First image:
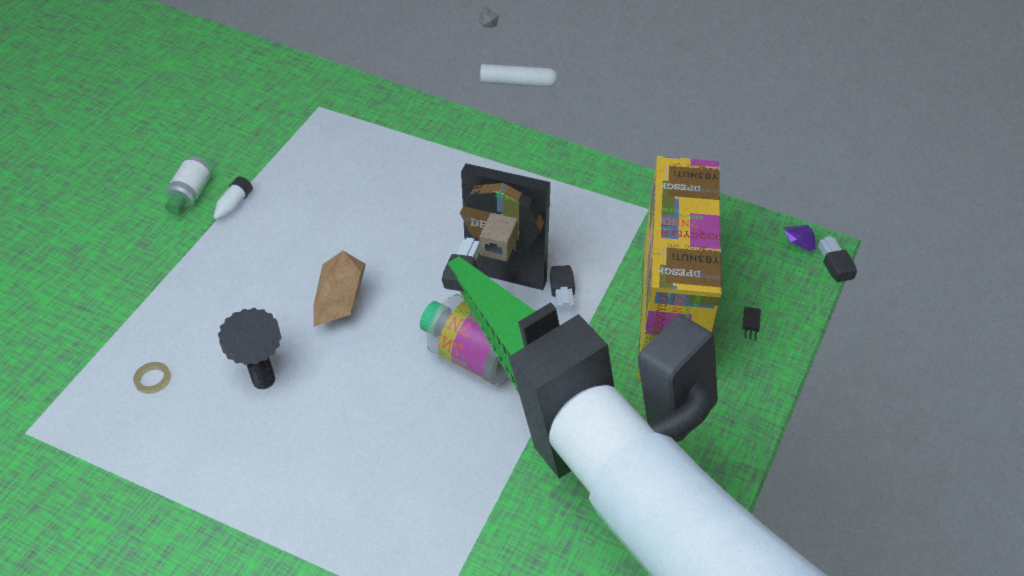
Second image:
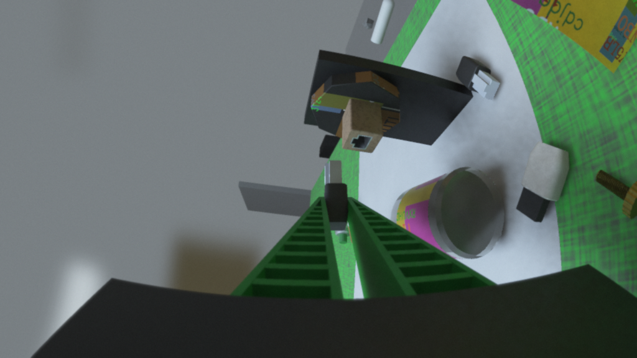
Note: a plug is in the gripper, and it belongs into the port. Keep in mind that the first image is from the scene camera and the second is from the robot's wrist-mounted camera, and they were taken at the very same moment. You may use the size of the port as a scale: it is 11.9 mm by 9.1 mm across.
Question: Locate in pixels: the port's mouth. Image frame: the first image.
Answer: [493, 249]

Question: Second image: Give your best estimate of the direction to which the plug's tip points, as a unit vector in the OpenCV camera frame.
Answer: [0.00, -0.89, 0.45]

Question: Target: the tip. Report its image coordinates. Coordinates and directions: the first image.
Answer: [472, 243]

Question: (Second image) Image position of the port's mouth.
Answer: [362, 142]

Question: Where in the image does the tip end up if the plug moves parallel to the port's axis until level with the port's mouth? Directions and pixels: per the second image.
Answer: [335, 148]

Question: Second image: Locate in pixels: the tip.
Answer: [334, 165]

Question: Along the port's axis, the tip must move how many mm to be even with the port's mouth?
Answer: 11.2 mm

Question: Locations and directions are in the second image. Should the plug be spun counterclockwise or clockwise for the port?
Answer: Clockwise

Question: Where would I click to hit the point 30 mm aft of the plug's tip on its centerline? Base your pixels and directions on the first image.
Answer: [456, 278]

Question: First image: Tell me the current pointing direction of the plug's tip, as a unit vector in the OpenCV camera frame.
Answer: [0.31, -0.75, 0.58]

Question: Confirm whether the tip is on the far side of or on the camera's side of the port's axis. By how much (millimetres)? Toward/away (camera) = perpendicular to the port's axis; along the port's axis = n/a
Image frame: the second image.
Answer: Far side, 6.8 mm

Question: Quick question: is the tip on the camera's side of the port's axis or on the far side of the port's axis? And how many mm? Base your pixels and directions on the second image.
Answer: Far side, 6.8 mm

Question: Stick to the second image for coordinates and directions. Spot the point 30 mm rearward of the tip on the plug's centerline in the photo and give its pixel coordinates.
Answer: [335, 215]

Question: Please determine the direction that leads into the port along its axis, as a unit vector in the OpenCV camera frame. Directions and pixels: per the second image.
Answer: [0.05, -0.89, 0.46]

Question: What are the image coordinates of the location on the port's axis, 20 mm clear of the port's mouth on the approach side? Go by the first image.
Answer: [483, 270]

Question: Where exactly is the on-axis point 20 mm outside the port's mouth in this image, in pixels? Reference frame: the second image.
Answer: [363, 173]

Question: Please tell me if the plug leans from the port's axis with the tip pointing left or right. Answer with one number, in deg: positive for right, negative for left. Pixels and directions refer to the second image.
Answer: -3

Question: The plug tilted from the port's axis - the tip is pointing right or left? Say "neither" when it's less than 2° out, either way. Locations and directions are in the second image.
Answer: Left

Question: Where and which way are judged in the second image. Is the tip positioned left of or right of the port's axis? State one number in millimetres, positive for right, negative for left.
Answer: -15.6

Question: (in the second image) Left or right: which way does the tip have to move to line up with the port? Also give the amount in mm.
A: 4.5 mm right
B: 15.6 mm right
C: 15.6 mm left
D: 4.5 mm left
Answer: B

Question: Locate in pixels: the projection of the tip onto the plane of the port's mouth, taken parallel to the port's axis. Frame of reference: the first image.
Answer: [477, 231]
